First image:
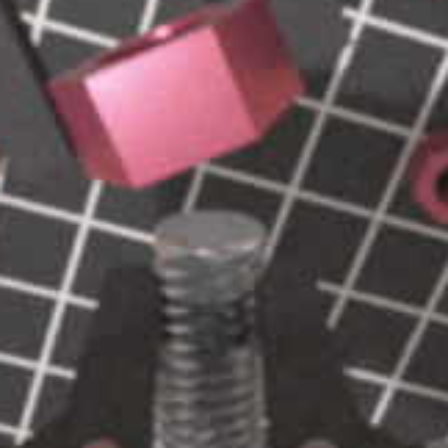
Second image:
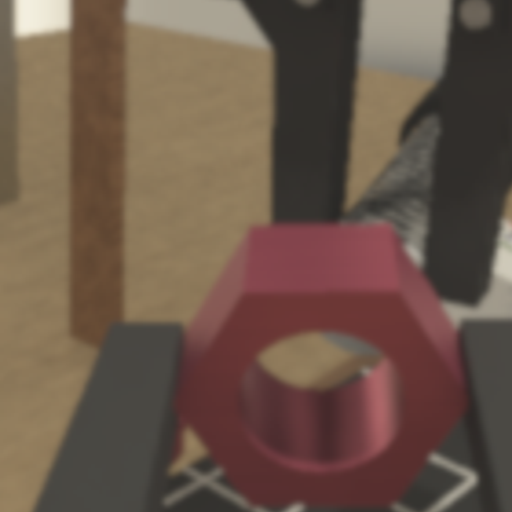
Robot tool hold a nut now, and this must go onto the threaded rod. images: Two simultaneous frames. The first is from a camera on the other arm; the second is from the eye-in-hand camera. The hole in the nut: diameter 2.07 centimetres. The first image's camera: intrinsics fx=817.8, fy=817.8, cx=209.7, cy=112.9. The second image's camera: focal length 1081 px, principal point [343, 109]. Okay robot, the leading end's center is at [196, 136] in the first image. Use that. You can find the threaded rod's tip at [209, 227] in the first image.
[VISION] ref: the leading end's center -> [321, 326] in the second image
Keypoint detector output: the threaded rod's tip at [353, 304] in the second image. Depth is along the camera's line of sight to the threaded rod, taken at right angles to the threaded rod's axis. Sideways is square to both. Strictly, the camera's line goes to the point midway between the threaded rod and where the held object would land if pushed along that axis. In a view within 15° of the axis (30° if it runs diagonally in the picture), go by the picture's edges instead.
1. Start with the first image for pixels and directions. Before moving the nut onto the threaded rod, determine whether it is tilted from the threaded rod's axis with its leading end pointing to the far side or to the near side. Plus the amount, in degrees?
far side, 1.2 degrees
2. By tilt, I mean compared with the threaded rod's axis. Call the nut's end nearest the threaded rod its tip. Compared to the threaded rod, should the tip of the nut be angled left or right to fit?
Left.
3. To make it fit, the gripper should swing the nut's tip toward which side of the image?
Left
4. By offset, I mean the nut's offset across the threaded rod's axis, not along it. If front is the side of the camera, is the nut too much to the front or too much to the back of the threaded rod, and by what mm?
Too much to the front, 8 mm.
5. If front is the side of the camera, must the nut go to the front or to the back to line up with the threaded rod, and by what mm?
To the back, 8 mm.
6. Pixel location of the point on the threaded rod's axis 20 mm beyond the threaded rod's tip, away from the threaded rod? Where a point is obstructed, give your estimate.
[209, 113]
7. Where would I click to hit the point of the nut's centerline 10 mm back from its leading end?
[171, 79]
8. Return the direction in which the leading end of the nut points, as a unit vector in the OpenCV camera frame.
[0.39, 0.90, 0.21]
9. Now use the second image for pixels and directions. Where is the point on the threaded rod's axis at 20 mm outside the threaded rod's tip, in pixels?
[301, 378]
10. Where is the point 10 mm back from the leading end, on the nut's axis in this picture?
[321, 369]
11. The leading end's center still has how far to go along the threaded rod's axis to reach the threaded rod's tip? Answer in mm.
18 mm
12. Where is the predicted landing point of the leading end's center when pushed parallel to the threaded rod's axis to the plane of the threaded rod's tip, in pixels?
[366, 263]
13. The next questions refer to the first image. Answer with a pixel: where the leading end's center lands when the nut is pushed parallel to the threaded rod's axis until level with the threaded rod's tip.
[196, 243]
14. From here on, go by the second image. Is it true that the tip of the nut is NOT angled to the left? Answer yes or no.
no
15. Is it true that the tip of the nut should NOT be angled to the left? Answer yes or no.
yes
